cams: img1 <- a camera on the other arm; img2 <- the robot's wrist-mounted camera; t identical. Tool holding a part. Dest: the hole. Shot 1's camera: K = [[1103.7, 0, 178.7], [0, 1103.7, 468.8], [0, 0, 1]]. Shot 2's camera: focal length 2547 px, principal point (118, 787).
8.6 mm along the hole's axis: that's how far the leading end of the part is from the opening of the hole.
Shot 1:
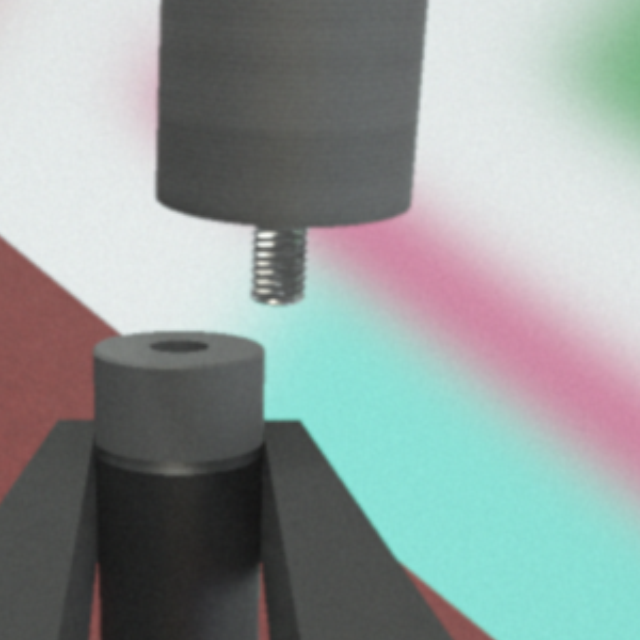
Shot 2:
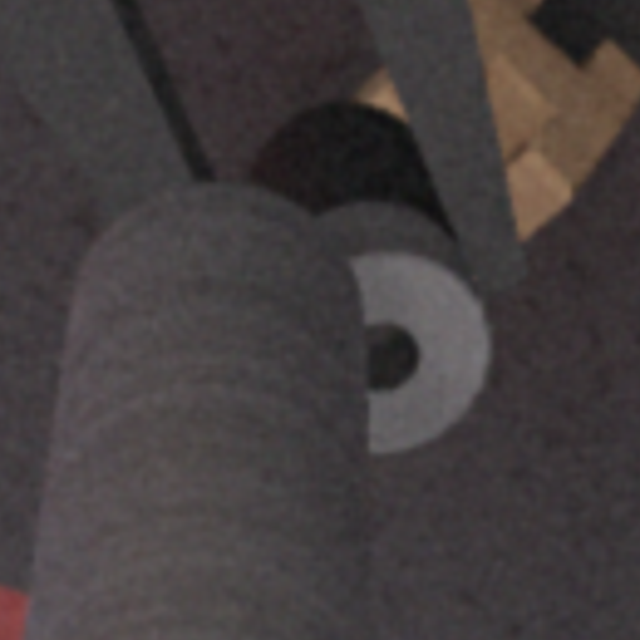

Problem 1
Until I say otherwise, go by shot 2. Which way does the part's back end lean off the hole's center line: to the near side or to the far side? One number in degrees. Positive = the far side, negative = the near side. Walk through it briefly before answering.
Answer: Leading end at (218, 291)
50 mm back along its center line: (207, 498)
If it were straight, that would be at (254, 571)
The difference has a component of 77.1 px to the near side
At about 11.96 px/mm, that's 77.1 / 11.96 = 6.4 mm
Its back end leans asin(6.4 / 50) = 7° that way, so its leading end points to the far side
Final answer: -7
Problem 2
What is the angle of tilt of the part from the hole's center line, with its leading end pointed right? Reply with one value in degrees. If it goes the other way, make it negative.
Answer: 3
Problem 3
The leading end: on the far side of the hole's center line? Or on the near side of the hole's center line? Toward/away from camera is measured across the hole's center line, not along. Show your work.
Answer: Shot 2: leading end at (218, 291), hole at (381, 357)
Shot 1: leading end at (276, 298), hole at (179, 346)
Let g be the gap along the axis, d the offset away from shot 2's camera, and s the offset to the right in shot 2
s ≈ -13.7 mm
In shot 2 it looks -9.4 mm out along the axis: 0.44 g + 0.9 d + 0.06 s = -9.4
In shot 1 it looks 5.0 mm out along the axis: 0.98 g + 0.2 d + 0.05 s = 5.0
Solving: g = 8.6 mm, d = -13.7 mm
Final answer: Near side
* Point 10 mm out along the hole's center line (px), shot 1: (179, 262)
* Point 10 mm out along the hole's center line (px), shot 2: (393, 404)
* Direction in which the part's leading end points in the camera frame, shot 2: [0.05, -0.47, 0.88]
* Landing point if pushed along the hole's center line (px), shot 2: (213, 253)
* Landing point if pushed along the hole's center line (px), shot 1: (274, 378)
